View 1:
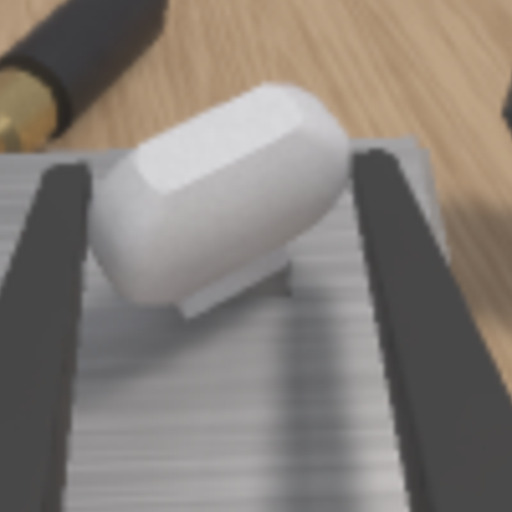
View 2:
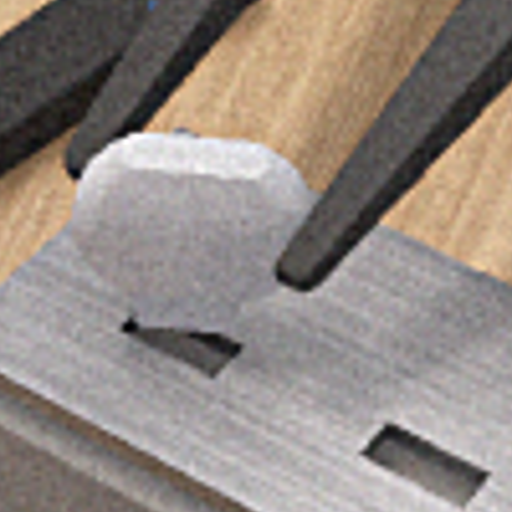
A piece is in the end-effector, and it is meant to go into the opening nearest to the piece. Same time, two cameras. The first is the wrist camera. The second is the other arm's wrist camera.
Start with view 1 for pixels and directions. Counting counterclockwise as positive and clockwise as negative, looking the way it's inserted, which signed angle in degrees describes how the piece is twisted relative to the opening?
28.6°
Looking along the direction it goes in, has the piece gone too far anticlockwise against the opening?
Yes
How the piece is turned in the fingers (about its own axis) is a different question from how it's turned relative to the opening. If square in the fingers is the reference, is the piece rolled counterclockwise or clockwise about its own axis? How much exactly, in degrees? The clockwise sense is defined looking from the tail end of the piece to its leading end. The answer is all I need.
Counterclockwise, 28.6°
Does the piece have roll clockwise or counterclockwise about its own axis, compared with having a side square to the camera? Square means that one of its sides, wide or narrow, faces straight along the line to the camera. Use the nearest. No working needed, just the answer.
Counterclockwise
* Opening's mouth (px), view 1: (225, 272)
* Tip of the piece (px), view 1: (225, 276)
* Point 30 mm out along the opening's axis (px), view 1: (218, 129)
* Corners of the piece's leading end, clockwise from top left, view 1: (166, 285), (260, 235), (283, 267), (188, 319)
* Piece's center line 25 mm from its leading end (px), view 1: (220, 158)
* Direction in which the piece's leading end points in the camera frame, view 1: [0.03, 0.70, 0.71]
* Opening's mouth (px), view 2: (181, 337)
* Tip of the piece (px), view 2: (190, 316)
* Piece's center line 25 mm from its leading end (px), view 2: (194, 178)
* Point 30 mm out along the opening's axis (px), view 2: (185, 172)
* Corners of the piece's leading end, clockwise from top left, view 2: (144, 298), (241, 307), (237, 334), (138, 325)
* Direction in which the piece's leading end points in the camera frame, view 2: [-0.16, 0.60, 0.78]
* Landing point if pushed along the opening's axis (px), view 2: (190, 329)
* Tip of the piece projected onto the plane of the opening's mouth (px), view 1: (225, 286)
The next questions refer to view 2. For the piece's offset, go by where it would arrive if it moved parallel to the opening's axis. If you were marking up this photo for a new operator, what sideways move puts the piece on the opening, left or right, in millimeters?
Left, 1.2 mm
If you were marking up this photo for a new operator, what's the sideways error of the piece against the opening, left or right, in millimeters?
Right, 1.2 mm
